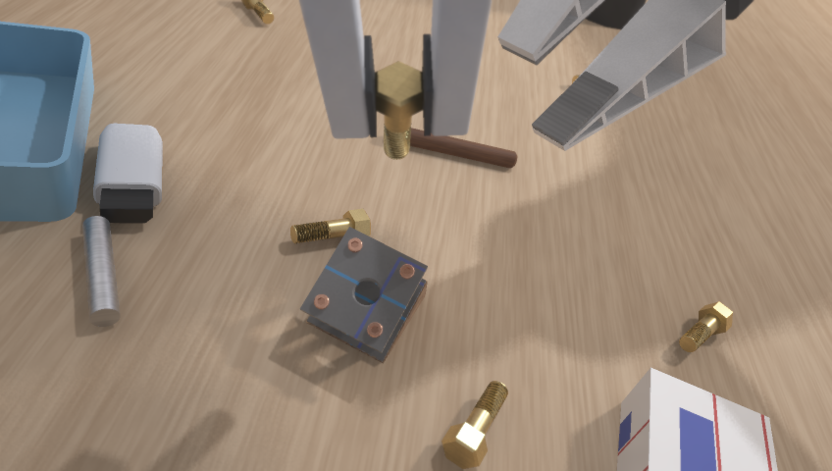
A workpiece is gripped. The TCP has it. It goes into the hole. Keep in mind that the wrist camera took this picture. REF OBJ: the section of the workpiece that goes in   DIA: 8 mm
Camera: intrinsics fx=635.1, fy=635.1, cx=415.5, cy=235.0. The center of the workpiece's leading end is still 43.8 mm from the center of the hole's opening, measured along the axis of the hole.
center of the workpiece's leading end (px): [396, 149]
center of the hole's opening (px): [367, 292]
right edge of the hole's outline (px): [380, 291]
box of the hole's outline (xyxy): [354, 279, 380, 304]
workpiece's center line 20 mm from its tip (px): [398, 110]
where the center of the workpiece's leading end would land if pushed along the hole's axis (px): [397, 206]
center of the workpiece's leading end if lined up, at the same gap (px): [359, 250]

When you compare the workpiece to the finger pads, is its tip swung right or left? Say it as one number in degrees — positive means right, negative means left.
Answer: -3

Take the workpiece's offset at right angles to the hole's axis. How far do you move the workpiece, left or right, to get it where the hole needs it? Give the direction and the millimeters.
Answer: 12.9 mm left

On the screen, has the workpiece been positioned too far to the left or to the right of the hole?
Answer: It has been positioned too far to the right.

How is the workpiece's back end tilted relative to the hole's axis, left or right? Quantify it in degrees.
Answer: 2° right

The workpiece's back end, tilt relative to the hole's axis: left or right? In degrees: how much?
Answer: 2° right

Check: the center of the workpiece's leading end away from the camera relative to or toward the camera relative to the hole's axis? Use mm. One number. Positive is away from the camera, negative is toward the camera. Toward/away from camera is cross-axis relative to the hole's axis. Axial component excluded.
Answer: 31.5

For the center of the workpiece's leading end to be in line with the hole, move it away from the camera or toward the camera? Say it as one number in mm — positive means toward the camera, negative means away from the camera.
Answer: 31.5

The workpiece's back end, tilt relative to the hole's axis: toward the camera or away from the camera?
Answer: away
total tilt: 3°
